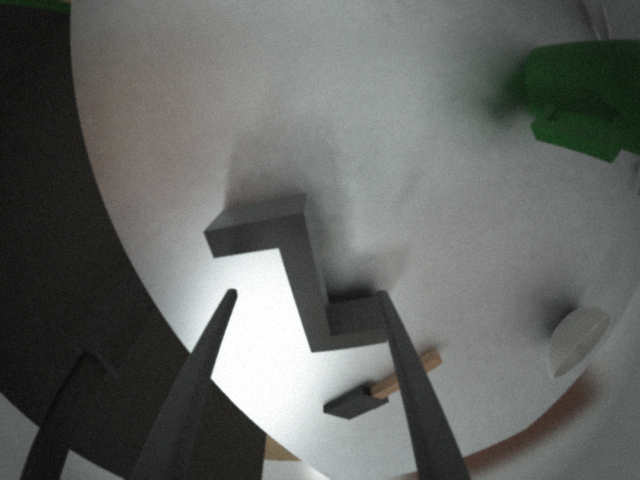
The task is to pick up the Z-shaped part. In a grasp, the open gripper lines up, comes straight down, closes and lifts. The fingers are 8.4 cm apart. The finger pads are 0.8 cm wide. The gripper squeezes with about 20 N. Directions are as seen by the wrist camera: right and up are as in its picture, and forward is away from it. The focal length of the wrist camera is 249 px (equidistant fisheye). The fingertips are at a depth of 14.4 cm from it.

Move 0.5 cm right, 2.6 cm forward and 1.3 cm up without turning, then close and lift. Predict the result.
It's held firmly, and lifts cleanly.

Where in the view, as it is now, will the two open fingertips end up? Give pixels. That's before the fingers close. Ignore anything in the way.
[255, 267] and [375, 268]

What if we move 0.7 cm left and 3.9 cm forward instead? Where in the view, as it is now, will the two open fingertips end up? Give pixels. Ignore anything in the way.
[245, 281] and [356, 283]

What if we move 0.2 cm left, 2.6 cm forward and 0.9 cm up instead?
[245, 271] and [365, 273]

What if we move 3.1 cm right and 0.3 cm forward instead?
[288, 293] and [421, 291]

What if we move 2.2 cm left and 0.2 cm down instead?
[206, 294] and [340, 298]

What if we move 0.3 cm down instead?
[238, 298] and [376, 299]
